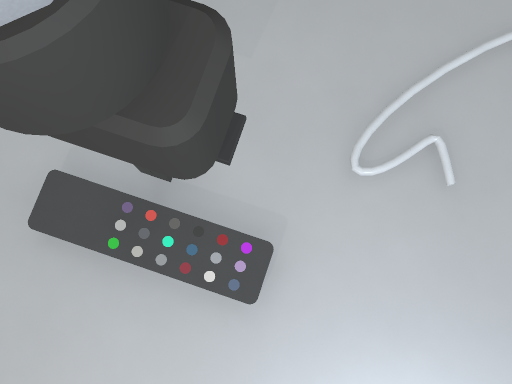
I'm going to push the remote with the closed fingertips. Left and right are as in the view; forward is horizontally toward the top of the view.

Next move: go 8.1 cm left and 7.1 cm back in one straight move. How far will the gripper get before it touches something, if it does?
About 1.9 cm
